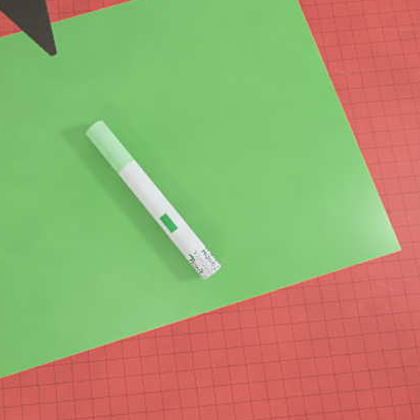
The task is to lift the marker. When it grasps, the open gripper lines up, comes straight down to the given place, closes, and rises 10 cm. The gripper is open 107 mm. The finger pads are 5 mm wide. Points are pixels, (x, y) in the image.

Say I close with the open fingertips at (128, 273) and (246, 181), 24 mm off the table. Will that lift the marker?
No.
